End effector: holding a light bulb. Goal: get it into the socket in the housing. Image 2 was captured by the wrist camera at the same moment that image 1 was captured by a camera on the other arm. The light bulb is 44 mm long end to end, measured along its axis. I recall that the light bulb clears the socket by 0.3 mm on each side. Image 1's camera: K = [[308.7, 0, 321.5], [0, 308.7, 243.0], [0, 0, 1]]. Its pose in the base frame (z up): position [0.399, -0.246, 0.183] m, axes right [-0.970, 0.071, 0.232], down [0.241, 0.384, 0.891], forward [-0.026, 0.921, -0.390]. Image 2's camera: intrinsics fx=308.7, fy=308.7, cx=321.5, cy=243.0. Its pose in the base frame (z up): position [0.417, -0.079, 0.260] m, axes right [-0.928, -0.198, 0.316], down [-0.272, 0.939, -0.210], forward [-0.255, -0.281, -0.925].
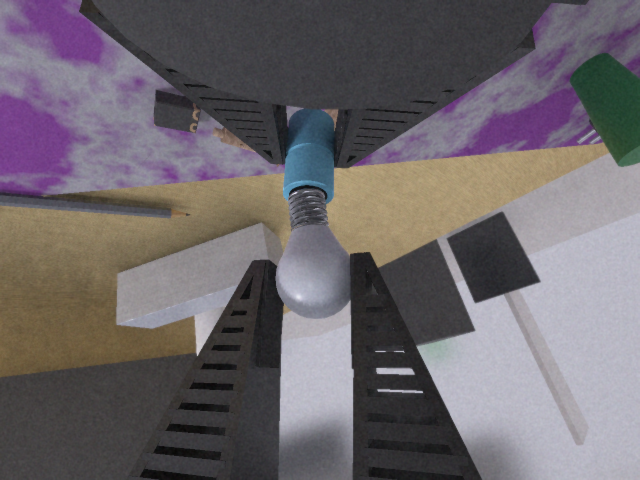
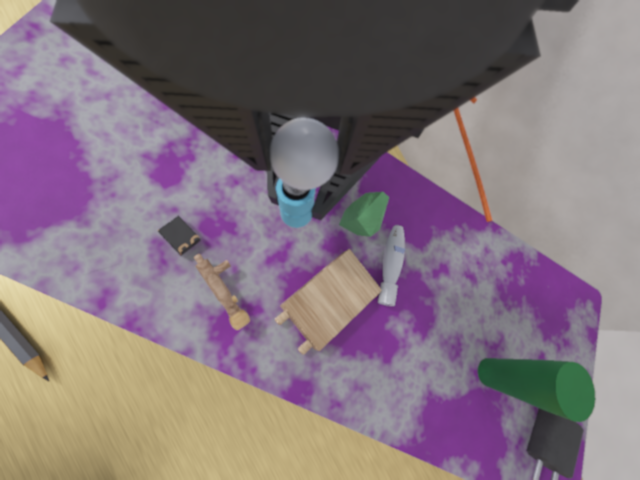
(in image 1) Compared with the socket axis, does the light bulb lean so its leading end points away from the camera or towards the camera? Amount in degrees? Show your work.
Leading end at (306, 196)
30 mm back along its center line: (316, 276)
If it were straight, that would be at (302, 275)
The difference has a component of 1.6 px away from the camera
At about 0.86 px/mm, that's 1.6 / 0.86 = 1.9 mm
Its rear end leans asin(1.9 / 30) = 4° that way, so its leading end points towards the camera
So: 4° towards
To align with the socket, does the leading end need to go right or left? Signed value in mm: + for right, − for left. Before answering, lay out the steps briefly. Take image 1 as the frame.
Leading end at (306, 196), socket at (308, 195)
Gap along the axis ≈ 1.7 mm
Pushed straight in, it lands at (306, 192)
Its miss has a component of 2.1 px left
Scale that way ≈ 2.68 px/mm
Offset = 2.1 / 2.68 = 0.8 mm
So: 0.8
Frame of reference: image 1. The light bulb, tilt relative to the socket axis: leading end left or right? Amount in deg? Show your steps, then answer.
Leading end at (306, 196)
30 mm back along its center line: (316, 276)
If it were straight, that would be at (302, 275)
The difference has a component of 13.9 px right
At about 2.99 px/mm, that's 13.9 / 2.99 = 4.6 mm
Its rear end leans asin(4.6 / 30) = 9° that way, so its leading end points left
So: 9° left
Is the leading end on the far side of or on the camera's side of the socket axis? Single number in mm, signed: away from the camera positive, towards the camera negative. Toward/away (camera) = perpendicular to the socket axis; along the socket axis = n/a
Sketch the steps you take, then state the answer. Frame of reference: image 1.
Image 1: leading end at (306, 196), socket at (308, 195)
Image 2: leading end at (295, 182), socket at (296, 187)
Let g be the gap along the axis, d the offset away from image 1's camera, and s the offset to the right in image 1
s ≈ -0.8 mm
In image 1 it looks 0.4 mm out along the axis: 0.86 g + 0.52 d = 0.4
In image 2 it looks 2.7 mm out along the axis: 0.44 g - 0.83 d - 0.34 s = 2.7
Solving: g = 1.7 mm, d = -2.0 mm
So: -2.0
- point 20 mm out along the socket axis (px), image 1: (306, 245)
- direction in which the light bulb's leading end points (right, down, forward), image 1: [-0.13, -0.94, 0.31]
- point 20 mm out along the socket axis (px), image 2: (295, 167)
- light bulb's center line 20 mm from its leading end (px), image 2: (301, 165)
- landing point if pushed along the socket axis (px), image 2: (295, 183)
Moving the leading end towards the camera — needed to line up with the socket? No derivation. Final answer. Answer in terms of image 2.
yes
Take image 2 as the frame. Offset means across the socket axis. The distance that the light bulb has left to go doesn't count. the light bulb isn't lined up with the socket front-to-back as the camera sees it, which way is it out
back, away from the camera
